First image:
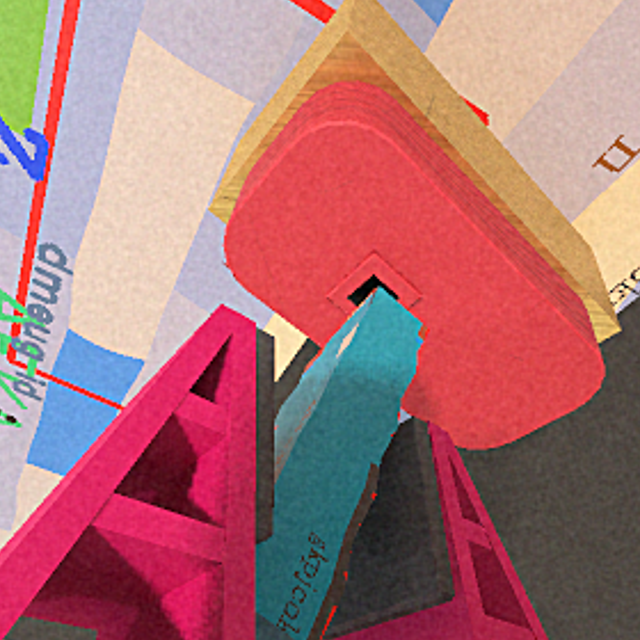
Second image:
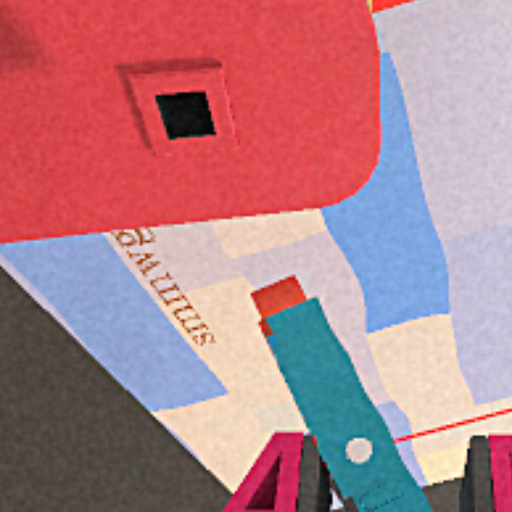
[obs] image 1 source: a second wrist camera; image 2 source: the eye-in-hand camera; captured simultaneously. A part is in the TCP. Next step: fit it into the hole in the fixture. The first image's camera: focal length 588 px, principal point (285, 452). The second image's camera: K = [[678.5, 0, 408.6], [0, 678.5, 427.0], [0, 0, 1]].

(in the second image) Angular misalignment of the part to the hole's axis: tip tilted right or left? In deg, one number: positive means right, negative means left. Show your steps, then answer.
Tip at (277, 298)
30 mm back along its center line: (362, 465)
If it were straight, that would be at (299, 481)
The difference has a component of 63.4 px right
At about 8.2 px/mm, that's 63.4 / 8.2 = 7.7 mm
Its tail end leans asin(7.7 / 30) = 15° that way, so its tip points left
Final answer: -15
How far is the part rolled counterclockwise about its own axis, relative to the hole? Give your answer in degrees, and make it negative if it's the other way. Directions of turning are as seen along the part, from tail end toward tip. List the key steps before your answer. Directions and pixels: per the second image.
Across its tip, its midline runs from (256, 307) to (299, 289)
Matched to the hole, that would run from (255, 305) to (299, 291)
So it's rolled about 7° counterclockwise
Final answer: 7
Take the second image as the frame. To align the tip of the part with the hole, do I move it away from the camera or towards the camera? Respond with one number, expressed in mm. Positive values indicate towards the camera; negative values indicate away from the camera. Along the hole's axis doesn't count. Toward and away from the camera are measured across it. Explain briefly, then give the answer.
The second image: tip at (277, 298), hole at (186, 115)
The first image: tip at (379, 318), hole at (373, 297)
Let g be the gap along the axis, d the offset away from the second image's camera, and s the offset to the right in the second image
s ≈ 10.9 mm
In the second image it looks 22.8 mm out along the axis: 0.54 g + 0.84 d - 0.07 s = 22.8
In the first image it looks 2.8 mm out along the axis: 0.57 g - 0.53 d - 0.63 s = 2.8
Solving: g = 26.9 mm, d = 10.7 mm
Final answer: 10.7
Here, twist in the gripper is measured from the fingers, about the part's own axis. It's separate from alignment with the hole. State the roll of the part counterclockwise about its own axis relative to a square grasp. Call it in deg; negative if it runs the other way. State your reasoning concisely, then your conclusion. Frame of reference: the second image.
Across its tip, its midline runs from (256, 307) to (299, 289)
Square in the fingers, that would run from (255, 305) to (299, 291)
So it's rolled about 7° counterclockwise
Final answer: 7
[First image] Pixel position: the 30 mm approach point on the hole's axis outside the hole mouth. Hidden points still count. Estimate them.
(364, 409)
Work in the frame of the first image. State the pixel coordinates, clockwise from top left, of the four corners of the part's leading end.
(376, 286), (412, 318), (381, 348), (346, 319)
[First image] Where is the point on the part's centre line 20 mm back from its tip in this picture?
(343, 392)
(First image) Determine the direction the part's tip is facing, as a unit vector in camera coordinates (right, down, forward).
[0.33, -0.60, 0.73]
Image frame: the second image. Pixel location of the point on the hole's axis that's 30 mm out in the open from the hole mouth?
(190, 259)
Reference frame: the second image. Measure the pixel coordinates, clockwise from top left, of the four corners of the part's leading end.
(249, 292), (293, 273), (304, 303), (262, 321)
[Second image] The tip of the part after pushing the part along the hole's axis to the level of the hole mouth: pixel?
(263, 177)
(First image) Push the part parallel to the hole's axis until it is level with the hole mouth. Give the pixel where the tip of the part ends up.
(385, 222)
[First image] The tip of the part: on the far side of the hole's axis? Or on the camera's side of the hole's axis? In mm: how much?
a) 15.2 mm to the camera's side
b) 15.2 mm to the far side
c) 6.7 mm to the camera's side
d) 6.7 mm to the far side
a
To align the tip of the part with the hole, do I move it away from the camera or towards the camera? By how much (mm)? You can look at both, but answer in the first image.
15.2 mm away
